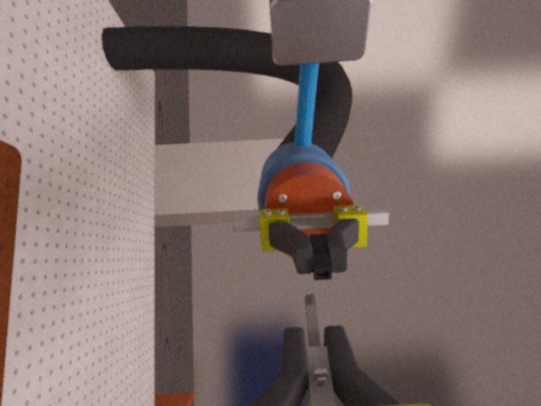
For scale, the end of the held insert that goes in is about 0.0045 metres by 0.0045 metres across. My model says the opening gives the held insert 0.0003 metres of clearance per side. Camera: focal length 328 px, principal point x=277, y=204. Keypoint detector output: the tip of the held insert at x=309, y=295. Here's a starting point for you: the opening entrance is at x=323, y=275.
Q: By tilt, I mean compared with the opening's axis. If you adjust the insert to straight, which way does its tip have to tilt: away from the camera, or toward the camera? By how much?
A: Away from the camera, 2.6 degrees

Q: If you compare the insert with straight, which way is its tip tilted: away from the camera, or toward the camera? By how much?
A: Toward the camera, 2.6 degrees

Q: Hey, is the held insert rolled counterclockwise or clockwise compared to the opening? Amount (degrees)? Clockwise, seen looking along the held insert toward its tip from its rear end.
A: Hard to tell from this view: somewhere between 18.0° clockwise and 22.0° counterclockwise. I'd look again from closer, or from another side.

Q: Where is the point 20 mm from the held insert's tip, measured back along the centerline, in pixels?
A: x=314, y=339

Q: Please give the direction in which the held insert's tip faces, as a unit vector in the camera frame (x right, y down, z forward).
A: [-0.03, -0.69, 0.73]

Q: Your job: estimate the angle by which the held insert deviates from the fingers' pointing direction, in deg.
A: 14.6

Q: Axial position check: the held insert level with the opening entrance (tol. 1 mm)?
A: No

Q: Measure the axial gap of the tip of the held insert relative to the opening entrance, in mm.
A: 10.6

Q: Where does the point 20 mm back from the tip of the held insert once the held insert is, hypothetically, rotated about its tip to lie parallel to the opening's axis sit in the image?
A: x=314, y=338

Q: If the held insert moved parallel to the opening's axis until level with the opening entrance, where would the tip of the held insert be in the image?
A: x=306, y=275
